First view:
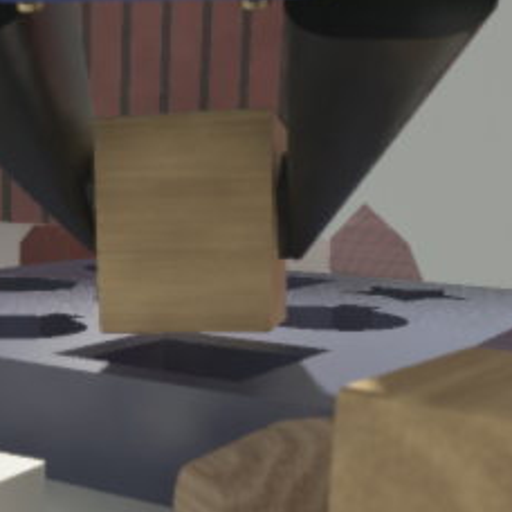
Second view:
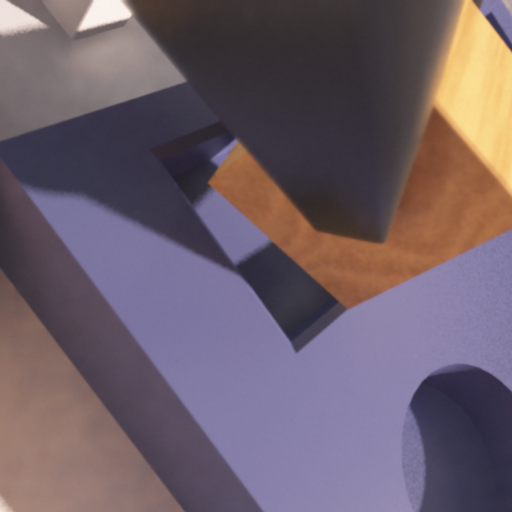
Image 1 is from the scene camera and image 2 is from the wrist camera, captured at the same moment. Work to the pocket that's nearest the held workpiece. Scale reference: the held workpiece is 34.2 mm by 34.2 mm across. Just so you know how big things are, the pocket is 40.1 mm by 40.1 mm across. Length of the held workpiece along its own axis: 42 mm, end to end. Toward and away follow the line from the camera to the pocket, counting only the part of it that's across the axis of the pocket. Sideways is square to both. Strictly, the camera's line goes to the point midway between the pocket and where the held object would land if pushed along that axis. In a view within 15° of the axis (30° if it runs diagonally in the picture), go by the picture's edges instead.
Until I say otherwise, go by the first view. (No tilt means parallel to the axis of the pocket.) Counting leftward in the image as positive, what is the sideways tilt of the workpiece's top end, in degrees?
3°
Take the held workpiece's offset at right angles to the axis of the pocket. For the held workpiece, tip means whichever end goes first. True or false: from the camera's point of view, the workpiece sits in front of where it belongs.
True
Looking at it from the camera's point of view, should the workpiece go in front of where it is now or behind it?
behind
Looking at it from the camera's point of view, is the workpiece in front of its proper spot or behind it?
front
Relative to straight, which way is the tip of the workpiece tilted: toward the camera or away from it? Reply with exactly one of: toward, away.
toward
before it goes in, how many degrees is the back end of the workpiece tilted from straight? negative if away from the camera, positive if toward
-5°
